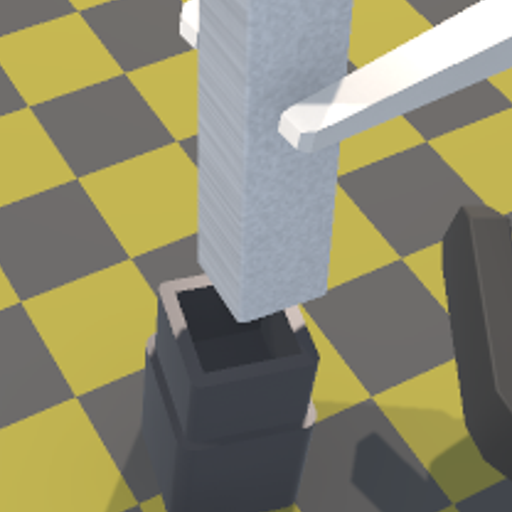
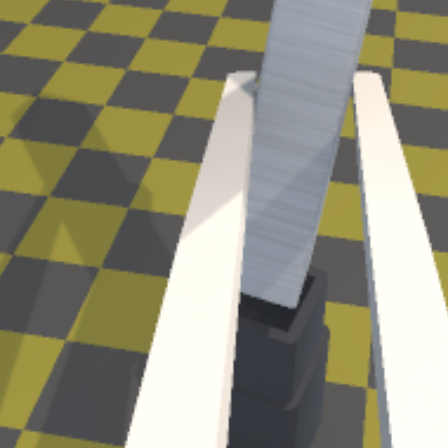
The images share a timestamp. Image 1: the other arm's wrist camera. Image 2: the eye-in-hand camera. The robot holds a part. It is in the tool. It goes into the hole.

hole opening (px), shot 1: [237, 322]
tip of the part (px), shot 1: [261, 275]
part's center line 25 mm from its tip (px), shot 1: [265, 184]
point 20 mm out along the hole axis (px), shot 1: [246, 262]
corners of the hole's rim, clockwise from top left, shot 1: [174, 292], [269, 274], [302, 353], [203, 373]
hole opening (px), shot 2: [265, 291]
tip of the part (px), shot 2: [267, 269]
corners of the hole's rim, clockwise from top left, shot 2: [246, 254], [315, 277], [287, 332], [213, 306]
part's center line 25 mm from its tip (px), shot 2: [283, 193]
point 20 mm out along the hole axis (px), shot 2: [269, 233]
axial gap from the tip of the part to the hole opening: 0.0122 m
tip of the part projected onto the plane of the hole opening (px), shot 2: [265, 305]
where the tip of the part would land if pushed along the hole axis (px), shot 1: [255, 311]

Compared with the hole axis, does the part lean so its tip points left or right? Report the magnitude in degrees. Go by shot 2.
left, 7 degrees

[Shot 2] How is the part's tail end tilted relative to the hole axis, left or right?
right

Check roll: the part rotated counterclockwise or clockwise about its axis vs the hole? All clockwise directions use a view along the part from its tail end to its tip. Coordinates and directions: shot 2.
counterclockwise

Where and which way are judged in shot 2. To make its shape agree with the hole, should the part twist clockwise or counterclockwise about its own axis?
clockwise

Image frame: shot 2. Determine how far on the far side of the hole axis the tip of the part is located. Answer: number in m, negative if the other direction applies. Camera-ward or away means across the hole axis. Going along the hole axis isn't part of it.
-0.0049

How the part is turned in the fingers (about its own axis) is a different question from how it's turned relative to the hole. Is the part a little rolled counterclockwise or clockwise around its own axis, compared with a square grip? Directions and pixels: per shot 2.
clockwise
